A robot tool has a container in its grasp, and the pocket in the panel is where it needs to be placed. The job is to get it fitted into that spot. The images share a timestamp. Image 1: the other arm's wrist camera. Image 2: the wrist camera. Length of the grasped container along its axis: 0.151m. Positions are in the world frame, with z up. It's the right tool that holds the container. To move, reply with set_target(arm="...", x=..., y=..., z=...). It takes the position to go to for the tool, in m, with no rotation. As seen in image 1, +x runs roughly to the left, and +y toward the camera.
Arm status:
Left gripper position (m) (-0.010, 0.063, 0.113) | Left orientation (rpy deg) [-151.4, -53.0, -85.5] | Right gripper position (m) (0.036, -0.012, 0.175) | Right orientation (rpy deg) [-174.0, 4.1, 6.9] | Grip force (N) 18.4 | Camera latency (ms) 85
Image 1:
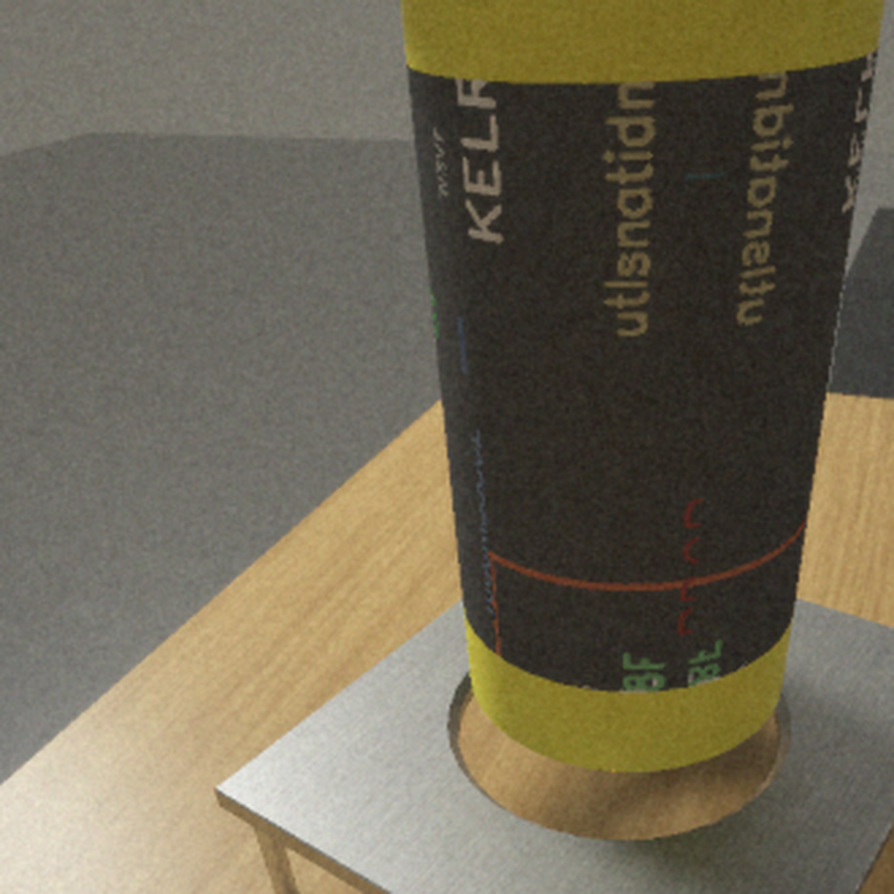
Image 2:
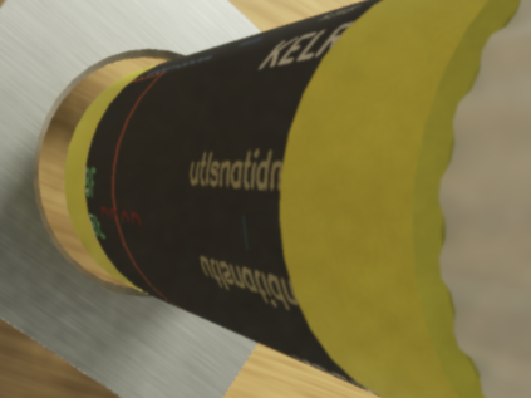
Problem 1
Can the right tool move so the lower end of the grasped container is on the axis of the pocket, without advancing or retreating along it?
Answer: set_target(arm="right", x=0.037, y=-0.011, z=0.175)
